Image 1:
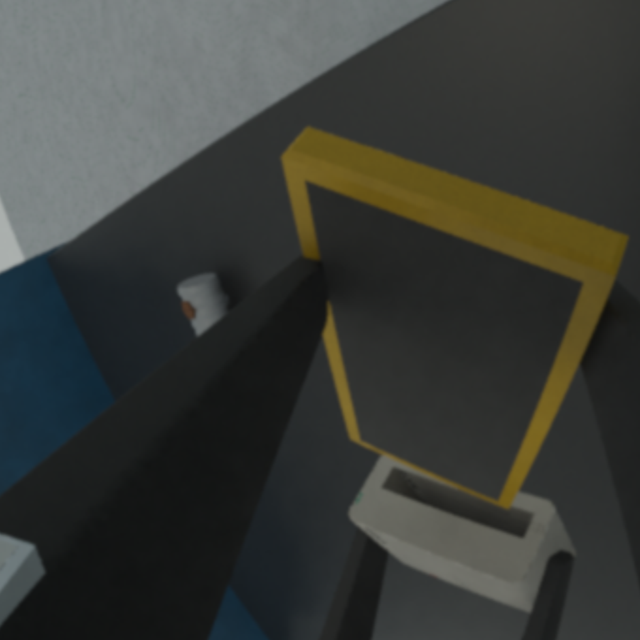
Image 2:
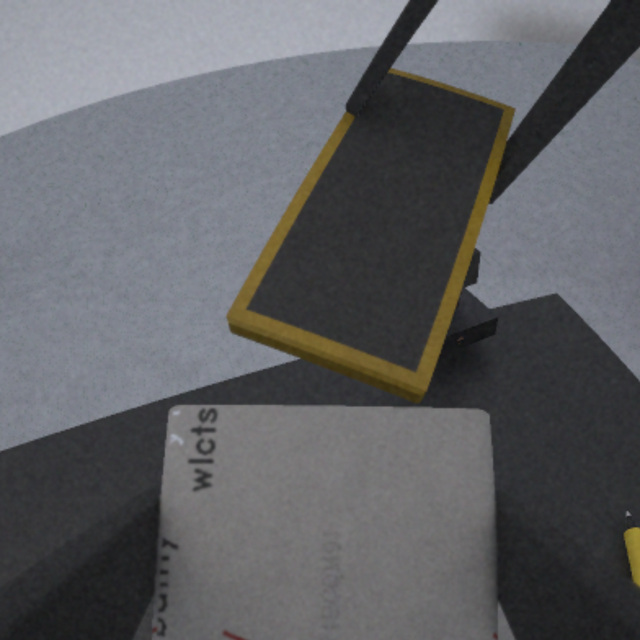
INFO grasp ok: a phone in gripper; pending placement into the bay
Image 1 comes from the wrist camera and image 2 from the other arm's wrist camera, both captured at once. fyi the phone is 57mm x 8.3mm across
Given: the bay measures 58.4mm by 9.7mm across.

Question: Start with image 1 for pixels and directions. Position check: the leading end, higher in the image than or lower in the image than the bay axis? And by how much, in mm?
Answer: higher, 4.4 mm
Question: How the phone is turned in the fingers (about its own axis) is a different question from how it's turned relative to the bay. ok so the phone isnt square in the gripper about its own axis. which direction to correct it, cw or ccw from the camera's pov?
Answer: ccw
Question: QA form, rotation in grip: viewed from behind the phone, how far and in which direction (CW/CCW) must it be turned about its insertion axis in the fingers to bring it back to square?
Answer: 22° CCW
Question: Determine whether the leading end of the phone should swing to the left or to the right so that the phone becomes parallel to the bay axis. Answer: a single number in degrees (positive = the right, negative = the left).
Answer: 19
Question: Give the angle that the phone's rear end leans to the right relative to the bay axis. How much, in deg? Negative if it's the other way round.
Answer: 19
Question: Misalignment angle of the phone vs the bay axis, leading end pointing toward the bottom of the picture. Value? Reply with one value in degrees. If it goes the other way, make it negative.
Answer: -9
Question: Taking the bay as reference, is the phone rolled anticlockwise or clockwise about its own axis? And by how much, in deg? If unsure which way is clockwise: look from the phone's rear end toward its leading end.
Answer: anticlockwise, 1°
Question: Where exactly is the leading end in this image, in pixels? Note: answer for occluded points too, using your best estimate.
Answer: (433, 465)
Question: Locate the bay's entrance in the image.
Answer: (454, 501)
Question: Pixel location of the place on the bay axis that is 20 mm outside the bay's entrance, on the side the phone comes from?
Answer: (436, 478)
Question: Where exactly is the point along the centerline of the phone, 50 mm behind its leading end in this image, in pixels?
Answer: (436, 405)
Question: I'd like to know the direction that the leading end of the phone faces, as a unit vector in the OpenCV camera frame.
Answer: [0.01, 0.66, 0.75]
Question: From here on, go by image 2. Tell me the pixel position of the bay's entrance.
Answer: (331, 434)
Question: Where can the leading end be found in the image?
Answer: (321, 361)
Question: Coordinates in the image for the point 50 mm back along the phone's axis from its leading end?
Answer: (382, 228)
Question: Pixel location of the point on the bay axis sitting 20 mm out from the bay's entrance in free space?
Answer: (331, 360)
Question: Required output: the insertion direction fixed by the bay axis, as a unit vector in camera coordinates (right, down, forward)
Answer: [-0.03, 0.96, -0.28]
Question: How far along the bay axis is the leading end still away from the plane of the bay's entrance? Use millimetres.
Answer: 21.3 mm
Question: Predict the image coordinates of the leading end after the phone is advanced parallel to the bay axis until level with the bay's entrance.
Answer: (320, 438)
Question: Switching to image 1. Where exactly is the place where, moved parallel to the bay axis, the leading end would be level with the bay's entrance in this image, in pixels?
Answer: (452, 490)
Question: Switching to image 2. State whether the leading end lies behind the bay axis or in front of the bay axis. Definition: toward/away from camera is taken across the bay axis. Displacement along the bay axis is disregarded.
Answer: behind
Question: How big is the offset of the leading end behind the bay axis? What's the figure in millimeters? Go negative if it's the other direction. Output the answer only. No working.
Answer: 3.6
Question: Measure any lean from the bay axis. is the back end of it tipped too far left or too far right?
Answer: right
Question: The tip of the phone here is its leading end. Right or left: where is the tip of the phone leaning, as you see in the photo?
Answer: left
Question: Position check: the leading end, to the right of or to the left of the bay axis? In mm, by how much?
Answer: left, 2.6 mm
